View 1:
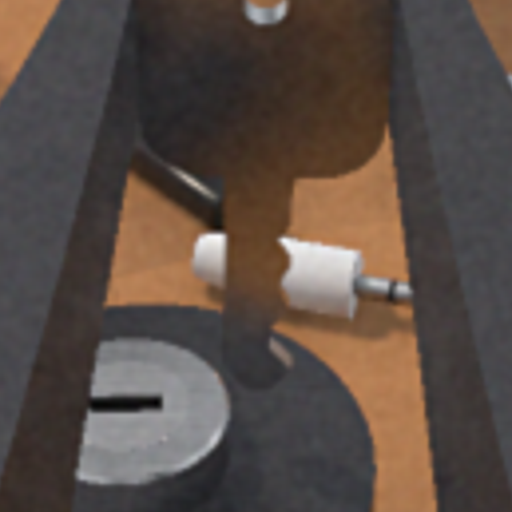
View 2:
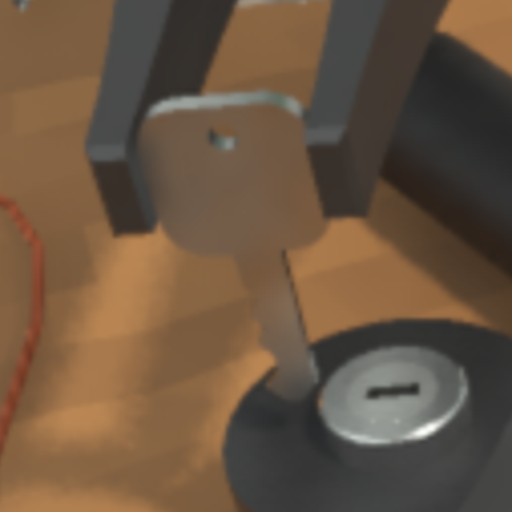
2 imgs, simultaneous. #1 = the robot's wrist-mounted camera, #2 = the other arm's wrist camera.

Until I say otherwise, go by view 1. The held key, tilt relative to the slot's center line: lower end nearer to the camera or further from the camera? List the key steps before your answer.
If it were straight, the held key would be seen about 49° from end-on
It's seen about 48° from end-on
Its back end leans 49 - 48 = 1° nearer to the camera, so its lower end points further from the camera
So: further

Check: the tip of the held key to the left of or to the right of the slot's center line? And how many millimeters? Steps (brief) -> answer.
Lower end at (257, 384), slot at (126, 404)
Gap along the axis ≈ 1.5 mm
Pushed straight in, it lands at (257, 395)
Its miss has a component of 131.3 px to the right
Scale that way ≈ 9.73 px/mm
Offset = 131.3 / 9.73 = 13.5 mm
So: right, 13.5 mm

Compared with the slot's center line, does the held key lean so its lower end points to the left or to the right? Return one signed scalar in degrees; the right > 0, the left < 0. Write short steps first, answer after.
Lower end at (257, 384)
30 mm back along its center line: (262, 135)
If it were straight, that would be at (255, 130)
The difference has a component of 6.2 px to the right
At about 10.61 px/mm, that's 6.2 / 10.61 = 0.6 mm
Its back end leans asin(0.6 / 30) = 1° that way, so its lower end points to the left
So: -1

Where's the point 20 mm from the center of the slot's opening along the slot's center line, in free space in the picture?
(117, 240)

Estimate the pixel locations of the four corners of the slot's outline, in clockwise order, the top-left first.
(89, 396), (163, 394), (162, 411), (88, 413)

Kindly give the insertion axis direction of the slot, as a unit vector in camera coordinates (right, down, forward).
[0.02, 0.92, 0.38]

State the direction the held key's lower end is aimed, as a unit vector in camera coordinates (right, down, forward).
[0.00, 0.91, 0.41]

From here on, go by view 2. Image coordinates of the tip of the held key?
(296, 396)

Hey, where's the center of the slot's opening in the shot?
(392, 391)

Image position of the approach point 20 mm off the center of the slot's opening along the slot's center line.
(369, 281)

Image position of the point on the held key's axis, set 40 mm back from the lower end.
(232, 161)

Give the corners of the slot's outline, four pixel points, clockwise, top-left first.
(366, 388), (418, 383), (418, 394), (365, 399)

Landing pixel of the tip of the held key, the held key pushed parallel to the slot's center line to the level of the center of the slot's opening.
(298, 404)

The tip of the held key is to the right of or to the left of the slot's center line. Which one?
left

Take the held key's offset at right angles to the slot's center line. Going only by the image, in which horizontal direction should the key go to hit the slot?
Rightward
